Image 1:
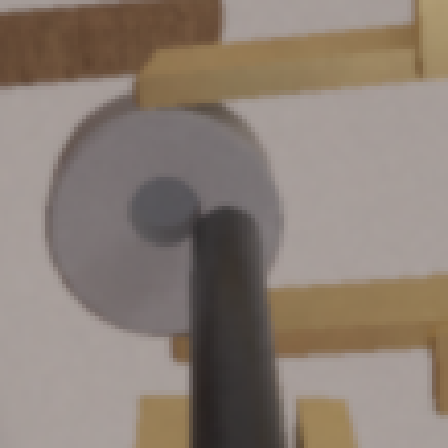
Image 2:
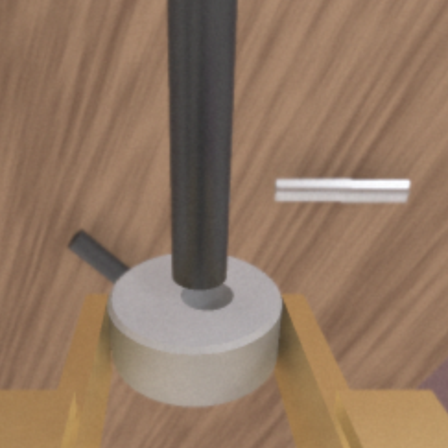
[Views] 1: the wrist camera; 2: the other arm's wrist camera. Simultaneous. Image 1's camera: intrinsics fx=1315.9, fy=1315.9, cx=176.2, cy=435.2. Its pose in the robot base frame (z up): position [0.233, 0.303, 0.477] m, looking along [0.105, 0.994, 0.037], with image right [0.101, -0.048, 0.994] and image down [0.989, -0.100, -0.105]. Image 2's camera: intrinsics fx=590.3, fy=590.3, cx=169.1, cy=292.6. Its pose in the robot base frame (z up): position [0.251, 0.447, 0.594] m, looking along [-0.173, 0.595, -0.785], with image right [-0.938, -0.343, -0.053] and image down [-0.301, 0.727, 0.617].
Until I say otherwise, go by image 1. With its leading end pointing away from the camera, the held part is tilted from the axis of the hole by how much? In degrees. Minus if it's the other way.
1
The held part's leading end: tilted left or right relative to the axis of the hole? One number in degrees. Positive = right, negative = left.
2
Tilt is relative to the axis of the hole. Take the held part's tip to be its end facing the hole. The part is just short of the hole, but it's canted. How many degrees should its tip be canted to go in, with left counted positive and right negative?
+2°
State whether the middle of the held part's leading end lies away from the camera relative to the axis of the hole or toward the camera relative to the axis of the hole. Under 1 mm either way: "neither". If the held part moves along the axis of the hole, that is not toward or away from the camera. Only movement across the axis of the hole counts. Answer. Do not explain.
away
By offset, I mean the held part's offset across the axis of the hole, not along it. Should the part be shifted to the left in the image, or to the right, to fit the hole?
It should be shifted to the left.
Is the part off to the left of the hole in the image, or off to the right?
It's off to the right.
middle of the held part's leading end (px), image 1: (226, 240)
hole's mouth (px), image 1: (165, 212)
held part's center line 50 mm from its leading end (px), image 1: (233, 371)
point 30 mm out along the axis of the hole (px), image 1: (167, 277)
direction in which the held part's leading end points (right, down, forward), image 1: [0.01, -0.46, 0.89]
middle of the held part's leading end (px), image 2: (199, 275)
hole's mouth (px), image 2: (207, 294)
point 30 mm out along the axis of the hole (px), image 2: (208, 172)
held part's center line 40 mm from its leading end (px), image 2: (201, 72)
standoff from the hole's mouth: 11.4 mm
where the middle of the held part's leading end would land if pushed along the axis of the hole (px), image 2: (199, 319)
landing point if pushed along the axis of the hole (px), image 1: (222, 217)
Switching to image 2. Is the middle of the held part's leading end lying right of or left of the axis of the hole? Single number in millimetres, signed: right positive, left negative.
-1.7
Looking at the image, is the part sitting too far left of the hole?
Yes
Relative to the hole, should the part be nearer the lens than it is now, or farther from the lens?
Farther
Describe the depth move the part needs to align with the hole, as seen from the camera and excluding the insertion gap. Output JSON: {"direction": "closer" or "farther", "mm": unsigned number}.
{"direction": "farther", "mm": 9.5}
